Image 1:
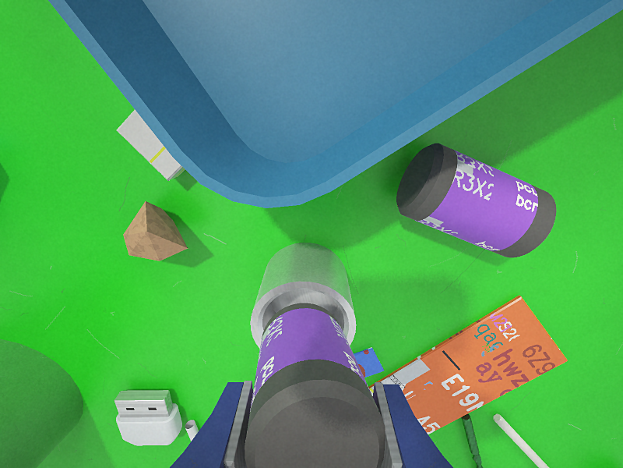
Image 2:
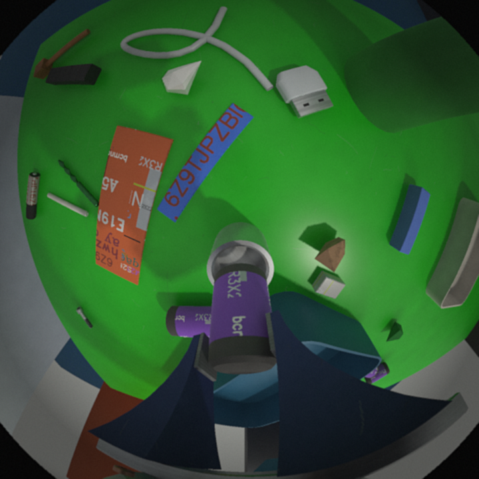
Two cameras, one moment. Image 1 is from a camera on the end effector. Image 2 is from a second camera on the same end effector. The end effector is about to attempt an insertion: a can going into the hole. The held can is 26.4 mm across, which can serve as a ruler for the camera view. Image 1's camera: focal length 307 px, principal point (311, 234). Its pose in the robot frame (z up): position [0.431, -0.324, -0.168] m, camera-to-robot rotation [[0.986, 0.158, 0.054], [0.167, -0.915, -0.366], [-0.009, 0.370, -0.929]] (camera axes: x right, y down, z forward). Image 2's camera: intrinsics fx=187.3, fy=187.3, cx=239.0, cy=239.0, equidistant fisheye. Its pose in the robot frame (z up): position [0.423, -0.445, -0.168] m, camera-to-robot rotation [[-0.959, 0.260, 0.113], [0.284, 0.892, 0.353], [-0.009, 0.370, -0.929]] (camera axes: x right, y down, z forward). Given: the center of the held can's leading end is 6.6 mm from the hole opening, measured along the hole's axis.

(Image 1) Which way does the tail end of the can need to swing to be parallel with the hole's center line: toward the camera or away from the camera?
away

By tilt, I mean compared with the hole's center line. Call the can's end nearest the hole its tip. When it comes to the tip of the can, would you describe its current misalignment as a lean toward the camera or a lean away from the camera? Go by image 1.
Away

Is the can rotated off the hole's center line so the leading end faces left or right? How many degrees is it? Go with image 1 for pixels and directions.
5 degrees left

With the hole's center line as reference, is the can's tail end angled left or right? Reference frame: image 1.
right
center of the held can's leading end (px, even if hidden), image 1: (302, 340)
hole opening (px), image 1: (303, 327)
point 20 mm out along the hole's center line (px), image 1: (300, 372)
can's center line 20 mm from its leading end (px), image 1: (307, 374)
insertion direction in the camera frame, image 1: [0.01, -0.37, 0.93]
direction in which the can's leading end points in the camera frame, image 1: [-0.09, -0.11, 0.99]
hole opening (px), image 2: (240, 271)
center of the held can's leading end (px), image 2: (240, 278)
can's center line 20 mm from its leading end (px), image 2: (241, 312)
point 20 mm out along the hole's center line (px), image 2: (240, 294)
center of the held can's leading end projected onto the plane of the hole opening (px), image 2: (240, 271)
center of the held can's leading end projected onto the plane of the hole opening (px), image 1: (303, 327)

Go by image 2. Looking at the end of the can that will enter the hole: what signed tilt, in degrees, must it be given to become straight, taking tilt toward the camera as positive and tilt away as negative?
-16°

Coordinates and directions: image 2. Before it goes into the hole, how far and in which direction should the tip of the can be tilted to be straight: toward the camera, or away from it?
16° away from the camera
